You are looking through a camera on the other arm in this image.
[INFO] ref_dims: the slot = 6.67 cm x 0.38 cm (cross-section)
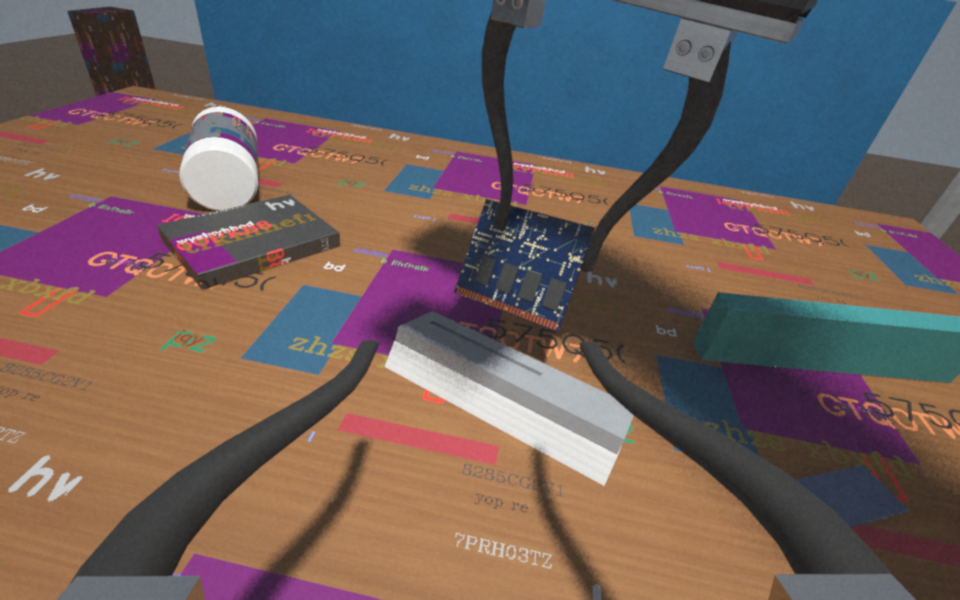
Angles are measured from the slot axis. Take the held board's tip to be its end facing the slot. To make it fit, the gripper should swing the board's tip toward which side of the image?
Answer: Right
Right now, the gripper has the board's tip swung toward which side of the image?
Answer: Left
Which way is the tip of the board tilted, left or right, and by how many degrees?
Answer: Left, 3 degrees
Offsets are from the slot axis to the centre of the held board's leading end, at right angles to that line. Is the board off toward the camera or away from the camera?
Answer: away from the camera
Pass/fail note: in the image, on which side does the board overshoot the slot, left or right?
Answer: Right
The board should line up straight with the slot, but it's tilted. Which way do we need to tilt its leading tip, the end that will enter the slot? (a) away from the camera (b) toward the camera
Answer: a
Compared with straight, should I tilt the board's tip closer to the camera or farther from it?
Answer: Farther from the camera.
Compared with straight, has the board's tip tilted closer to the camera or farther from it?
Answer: Closer to the camera.
